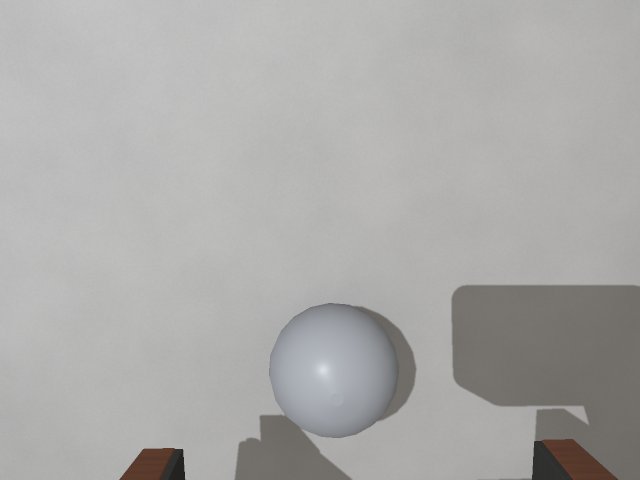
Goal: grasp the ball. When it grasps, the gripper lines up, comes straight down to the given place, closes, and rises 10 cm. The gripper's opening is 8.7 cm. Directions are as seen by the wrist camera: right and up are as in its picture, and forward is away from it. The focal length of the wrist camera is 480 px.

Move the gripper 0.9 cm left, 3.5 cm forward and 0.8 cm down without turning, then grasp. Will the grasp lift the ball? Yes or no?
No
